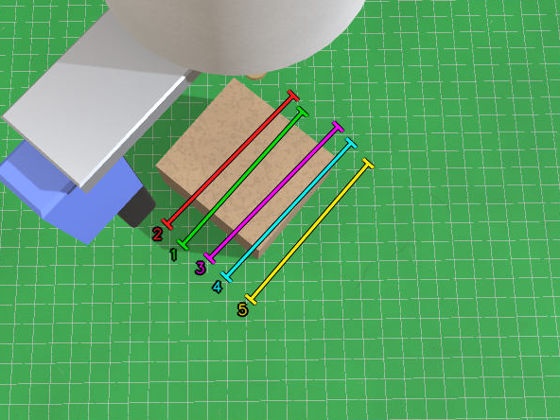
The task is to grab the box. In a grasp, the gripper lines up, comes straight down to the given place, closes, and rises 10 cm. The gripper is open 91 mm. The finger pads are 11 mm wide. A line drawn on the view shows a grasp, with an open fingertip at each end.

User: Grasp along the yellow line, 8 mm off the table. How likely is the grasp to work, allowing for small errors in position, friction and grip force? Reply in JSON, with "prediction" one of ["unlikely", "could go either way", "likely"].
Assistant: {"prediction": "unlikely"}
